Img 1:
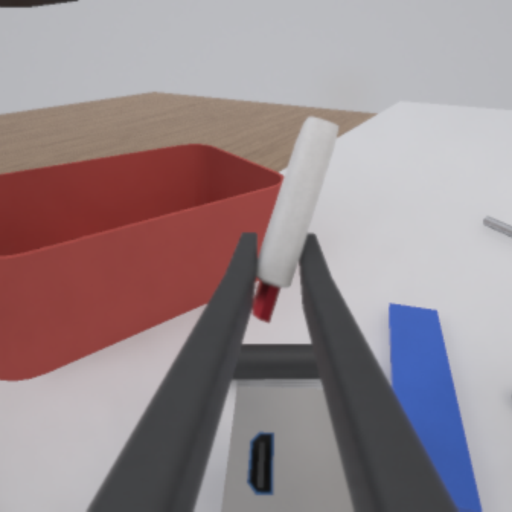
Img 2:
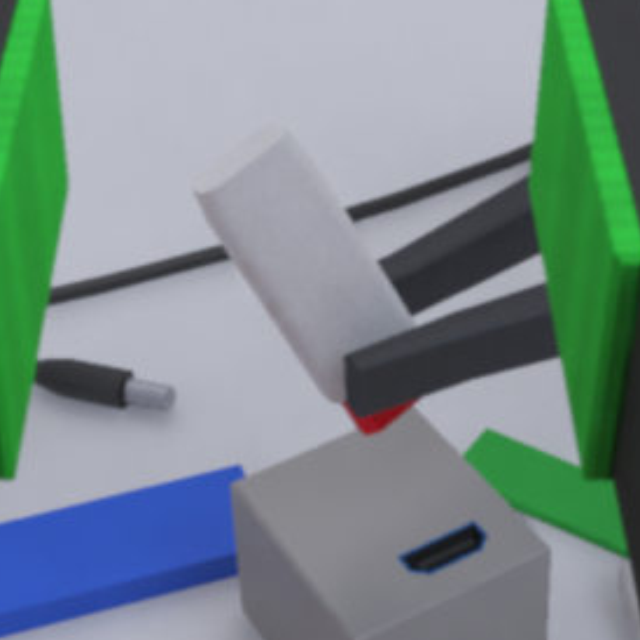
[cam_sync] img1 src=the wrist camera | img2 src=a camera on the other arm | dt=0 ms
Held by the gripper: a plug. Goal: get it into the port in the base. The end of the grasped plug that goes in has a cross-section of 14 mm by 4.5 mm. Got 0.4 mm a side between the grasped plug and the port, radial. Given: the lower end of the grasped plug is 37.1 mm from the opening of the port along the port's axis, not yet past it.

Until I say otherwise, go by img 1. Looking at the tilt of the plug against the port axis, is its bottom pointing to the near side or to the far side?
Near side
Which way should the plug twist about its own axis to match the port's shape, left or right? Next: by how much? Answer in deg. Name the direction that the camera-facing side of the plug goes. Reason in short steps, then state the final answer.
Across its bottom, its midline runs from (251, 308) to (268, 314)
Matched to the port, that would run from (251, 308) to (268, 314)
So it's rolled about 0°
Answer: 0°
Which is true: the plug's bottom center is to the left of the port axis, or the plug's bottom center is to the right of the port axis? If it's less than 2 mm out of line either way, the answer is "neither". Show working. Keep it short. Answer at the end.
Bottom at (260, 311), port at (261, 461)
Gap along the axis ≈ 37.1 mm
Pushed straight in, it lands at (259, 428)
Its miss has a component of 1.5 px left
Scale that way ≈ 3.77 px/mm
Offset = 1.5 / 3.77 = 0.4 mm
Answer: neither
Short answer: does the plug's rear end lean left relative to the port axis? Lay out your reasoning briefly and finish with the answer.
Bottom at (260, 311)
50 mm back along its center line: (320, 125)
If it were straight, that would be at (261, 116)
The difference has a component of 64.3 px right
At about 4.1 px/mm, that's 64.3 / 4.1 = 15.7 mm
Its rear end leans asin(15.7 / 50) = 18° that way, so its bottom points left
Answer: No
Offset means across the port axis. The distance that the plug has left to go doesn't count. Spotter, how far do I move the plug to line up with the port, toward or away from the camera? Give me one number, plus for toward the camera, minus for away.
+9.2 mm
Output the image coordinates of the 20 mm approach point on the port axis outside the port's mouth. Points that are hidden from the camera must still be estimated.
(261, 397)
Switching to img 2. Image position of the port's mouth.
(446, 550)
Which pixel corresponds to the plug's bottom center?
(399, 407)
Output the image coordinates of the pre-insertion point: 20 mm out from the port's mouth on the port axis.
(446, 463)
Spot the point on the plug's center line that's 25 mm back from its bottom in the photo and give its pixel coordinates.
(322, 287)
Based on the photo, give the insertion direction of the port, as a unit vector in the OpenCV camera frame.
[0.05, 0.84, 0.54]
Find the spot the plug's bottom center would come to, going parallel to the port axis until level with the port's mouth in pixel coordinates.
(403, 575)
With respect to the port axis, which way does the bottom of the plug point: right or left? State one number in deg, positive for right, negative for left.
27
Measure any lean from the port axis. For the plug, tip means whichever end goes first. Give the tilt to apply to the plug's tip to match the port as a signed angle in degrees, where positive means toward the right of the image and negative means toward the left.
-27°
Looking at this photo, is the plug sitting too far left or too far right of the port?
It's sitting too far left.
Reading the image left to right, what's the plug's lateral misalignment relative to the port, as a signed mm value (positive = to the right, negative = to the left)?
-7.3 mm
